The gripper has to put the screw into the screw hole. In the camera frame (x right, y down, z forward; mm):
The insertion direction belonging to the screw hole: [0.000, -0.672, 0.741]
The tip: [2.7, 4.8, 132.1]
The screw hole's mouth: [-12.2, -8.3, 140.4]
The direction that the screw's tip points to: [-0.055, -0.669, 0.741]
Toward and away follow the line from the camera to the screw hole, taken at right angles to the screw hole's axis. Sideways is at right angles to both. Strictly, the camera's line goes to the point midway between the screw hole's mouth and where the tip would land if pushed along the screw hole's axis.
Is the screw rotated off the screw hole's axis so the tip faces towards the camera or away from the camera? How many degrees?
0°
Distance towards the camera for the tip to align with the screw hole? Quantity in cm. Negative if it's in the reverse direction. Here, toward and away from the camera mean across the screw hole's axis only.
+0.34
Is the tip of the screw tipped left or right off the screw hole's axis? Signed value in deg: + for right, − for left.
-3
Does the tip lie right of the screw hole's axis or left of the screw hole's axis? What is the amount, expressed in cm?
1.51 cm right
